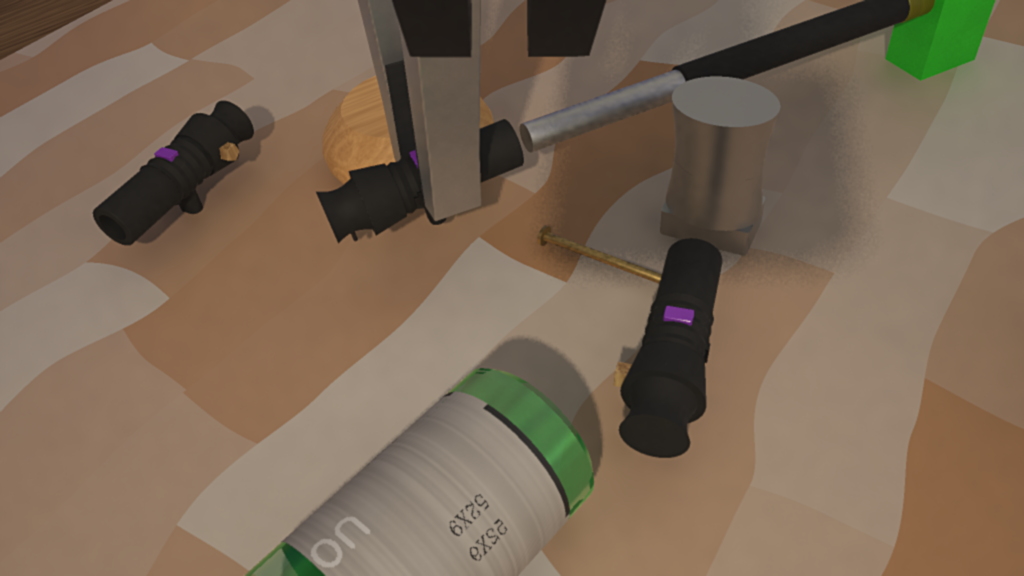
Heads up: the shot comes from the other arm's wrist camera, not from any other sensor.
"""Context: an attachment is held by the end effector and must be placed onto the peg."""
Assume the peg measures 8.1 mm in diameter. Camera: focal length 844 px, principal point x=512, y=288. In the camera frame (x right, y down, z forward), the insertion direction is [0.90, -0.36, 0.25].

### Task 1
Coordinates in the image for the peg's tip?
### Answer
x=526, y=138

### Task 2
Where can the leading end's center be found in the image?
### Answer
x=513, y=142

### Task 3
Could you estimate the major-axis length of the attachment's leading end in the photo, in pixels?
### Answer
50

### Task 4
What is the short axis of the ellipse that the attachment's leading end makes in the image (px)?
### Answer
12

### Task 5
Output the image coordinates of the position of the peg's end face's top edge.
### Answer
x=521, y=123

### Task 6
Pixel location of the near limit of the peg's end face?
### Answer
x=531, y=136

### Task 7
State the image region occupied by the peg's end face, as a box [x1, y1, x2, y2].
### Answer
[519, 123, 533, 152]

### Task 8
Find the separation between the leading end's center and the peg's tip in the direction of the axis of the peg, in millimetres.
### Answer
3.1

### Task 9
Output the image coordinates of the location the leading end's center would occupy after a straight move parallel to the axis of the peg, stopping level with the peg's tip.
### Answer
x=524, y=138

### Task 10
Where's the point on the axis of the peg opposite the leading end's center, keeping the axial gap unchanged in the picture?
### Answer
x=515, y=141

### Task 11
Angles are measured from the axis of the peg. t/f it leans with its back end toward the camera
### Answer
false

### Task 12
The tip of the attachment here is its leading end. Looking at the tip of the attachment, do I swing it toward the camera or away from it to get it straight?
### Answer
Away

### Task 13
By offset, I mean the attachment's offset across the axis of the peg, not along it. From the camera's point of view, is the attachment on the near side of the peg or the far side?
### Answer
The far side.
